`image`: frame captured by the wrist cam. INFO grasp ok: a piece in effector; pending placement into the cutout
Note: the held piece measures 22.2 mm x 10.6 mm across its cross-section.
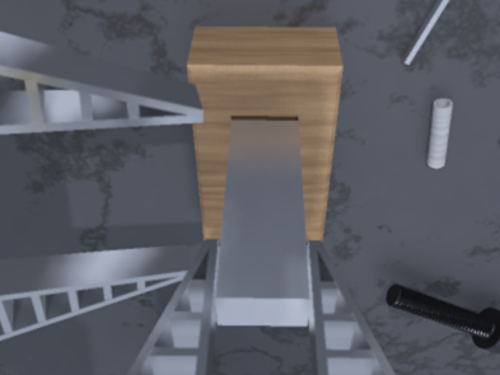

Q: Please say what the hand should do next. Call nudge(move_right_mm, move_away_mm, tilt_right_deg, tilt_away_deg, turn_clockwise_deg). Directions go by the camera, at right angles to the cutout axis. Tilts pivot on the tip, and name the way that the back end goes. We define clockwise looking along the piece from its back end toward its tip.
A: nudge(0.0, 0.0, 0, 0, 0)
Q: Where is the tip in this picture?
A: (264, 133)
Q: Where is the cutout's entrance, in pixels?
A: (264, 129)
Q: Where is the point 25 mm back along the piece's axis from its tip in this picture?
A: (264, 180)
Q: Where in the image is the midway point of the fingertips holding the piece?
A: (263, 253)
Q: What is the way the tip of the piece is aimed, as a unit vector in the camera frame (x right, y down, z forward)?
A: [0.02, -0.70, 0.71]
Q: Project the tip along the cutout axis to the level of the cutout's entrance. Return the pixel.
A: (264, 129)
